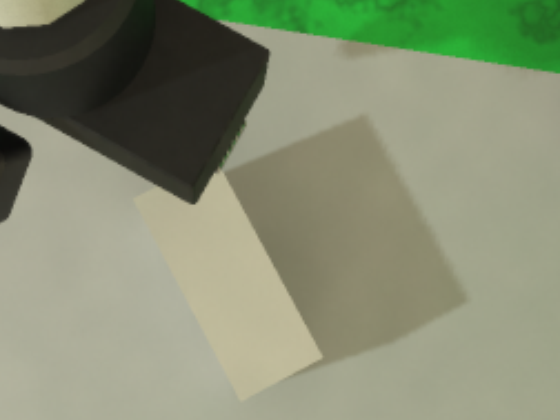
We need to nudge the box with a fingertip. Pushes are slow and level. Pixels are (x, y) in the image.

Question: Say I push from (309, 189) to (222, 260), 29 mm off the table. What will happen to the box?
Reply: It slides, and turns counterclockwise by about 25° (seen from above).
